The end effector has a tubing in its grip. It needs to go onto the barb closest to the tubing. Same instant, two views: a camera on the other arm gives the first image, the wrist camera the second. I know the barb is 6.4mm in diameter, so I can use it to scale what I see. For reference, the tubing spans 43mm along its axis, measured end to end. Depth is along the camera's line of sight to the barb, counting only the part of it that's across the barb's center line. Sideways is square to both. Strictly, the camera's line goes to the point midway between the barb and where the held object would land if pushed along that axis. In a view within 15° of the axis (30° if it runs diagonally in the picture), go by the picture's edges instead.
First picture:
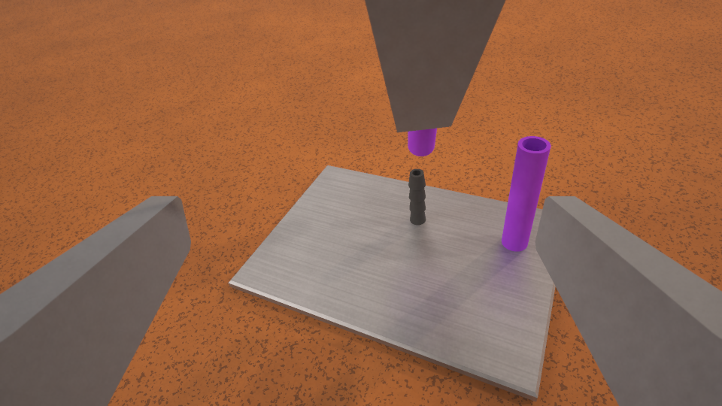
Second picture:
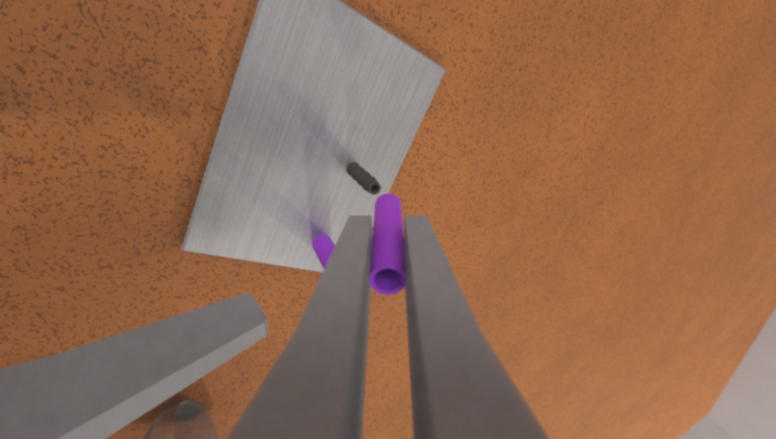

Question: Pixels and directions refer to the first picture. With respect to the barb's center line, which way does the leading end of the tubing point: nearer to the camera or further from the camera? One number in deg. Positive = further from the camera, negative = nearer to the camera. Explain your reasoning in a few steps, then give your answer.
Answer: If it were straight, the tubing would be seen about 56° from end-on
It's seen about 31° from end-on
Its back end leans 56 - 31 = 25° nearer to the camera, so its leading end points further from the camera
Final answer: 25
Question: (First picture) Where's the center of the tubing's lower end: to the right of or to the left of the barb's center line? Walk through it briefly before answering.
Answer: Leading end at (421, 145), barb at (416, 172)
Gap along the axis ≈ 11.8 mm
Pushed straight on, it lands at (421, 172)
Its miss has a component of 4.8 px to the right
Scale that way ≈ 2.79 px/mm
Offset = 4.8 / 2.79 = 1.7 mm
Final answer: right
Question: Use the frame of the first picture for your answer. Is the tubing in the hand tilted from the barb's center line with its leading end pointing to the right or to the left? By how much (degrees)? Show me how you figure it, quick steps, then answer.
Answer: Leading end at (421, 145)
10 mm back along its center line: (422, 129)
If it were straight, that would be at (420, 119)
The difference has a component of 1.3 px to the right
At about 3.12 px/mm, that's 1.3 / 3.12 = 0.4 mm
Its back end leans asin(0.4 / 10) = 2° that way, so its leading end points to the left
Final answer: left, 2°
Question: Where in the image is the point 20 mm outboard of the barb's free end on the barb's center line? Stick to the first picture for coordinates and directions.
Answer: (415, 124)
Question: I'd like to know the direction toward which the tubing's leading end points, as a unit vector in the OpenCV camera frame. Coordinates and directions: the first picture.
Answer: [0.09, 0.40, 0.91]
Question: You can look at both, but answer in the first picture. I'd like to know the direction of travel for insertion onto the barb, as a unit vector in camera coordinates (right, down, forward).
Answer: [0.10, 0.75, 0.66]
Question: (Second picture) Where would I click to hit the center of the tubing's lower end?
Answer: (387, 205)
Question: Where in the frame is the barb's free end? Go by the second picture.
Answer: (374, 188)
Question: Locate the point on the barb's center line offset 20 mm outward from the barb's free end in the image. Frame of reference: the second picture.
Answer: (398, 210)
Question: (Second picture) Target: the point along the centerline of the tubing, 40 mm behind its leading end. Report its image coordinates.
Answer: (387, 273)
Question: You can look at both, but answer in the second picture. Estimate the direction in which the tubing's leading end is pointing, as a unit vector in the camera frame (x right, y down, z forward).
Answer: [0.00, -0.46, 0.89]
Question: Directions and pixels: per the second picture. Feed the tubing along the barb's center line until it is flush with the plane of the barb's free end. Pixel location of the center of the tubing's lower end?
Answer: (374, 192)
